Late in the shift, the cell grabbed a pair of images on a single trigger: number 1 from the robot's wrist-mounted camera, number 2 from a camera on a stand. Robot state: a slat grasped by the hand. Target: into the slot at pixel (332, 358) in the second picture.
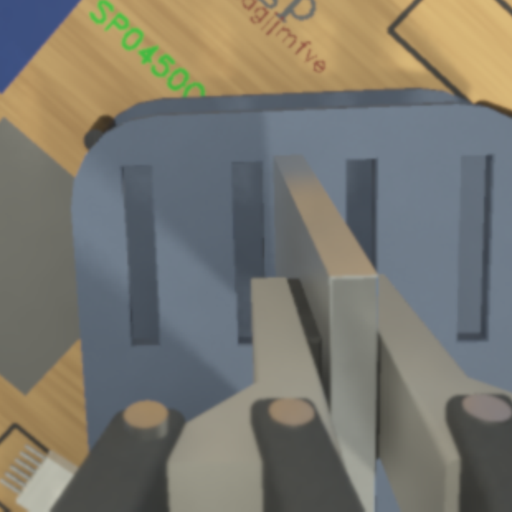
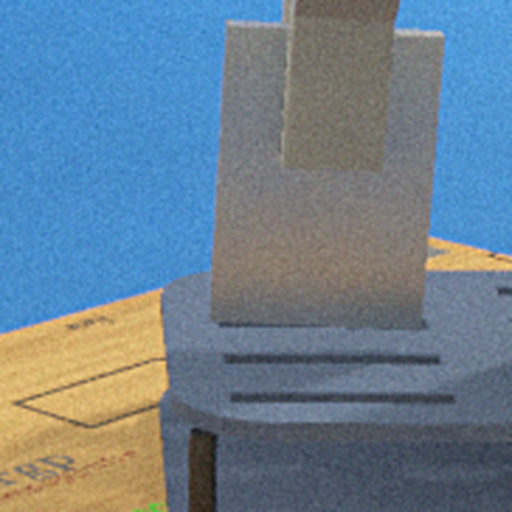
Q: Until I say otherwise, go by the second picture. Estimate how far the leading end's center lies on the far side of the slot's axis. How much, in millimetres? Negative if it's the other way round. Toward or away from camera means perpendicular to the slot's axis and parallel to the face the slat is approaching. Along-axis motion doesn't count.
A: 7.4
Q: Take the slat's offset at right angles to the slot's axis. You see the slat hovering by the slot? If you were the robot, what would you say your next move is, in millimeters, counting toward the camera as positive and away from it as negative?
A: +7.4 mm
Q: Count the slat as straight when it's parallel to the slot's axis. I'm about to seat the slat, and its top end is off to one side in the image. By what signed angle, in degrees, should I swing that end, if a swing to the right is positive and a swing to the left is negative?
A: -2°
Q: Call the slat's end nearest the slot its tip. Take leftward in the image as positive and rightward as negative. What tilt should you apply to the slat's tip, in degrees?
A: -2°
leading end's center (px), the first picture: (289, 249)
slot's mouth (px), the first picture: (249, 255)
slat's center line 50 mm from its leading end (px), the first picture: (342, 394)
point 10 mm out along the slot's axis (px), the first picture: (253, 274)
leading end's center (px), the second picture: (314, 322)
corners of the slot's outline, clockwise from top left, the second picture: (224, 352), (438, 354), (442, 364), (225, 362)
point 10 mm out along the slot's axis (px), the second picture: (334, 307)
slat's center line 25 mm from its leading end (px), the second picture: (323, 194)
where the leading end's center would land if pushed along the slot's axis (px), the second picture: (313, 346)
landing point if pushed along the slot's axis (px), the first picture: (286, 241)
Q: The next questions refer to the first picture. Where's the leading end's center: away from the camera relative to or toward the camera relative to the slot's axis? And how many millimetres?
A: toward, 1.1 mm
